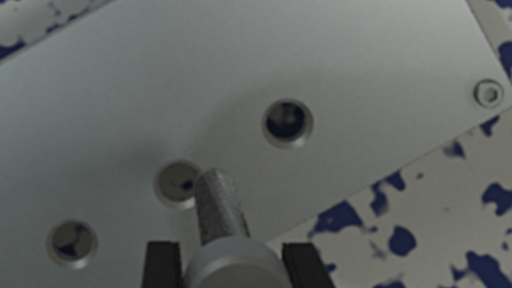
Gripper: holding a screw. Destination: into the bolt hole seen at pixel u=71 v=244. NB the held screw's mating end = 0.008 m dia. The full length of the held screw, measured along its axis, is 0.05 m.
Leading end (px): (214, 187)
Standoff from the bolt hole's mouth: 23.6 mm
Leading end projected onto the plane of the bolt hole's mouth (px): (202, 145)
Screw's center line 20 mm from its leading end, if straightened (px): (226, 232)

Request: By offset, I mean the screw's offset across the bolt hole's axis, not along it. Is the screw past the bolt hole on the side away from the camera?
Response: No

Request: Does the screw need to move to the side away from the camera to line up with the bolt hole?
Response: Yes

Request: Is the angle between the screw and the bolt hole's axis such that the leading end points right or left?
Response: Right

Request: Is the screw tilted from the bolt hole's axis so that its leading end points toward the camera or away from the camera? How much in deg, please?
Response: Away, 2 degrees

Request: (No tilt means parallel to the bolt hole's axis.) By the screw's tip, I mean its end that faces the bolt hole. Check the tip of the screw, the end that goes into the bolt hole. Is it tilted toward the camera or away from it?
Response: Away from it

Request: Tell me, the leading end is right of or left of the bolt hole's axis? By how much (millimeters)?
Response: Right, 28.5 mm

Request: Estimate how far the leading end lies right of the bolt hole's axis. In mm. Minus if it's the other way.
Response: 28.5
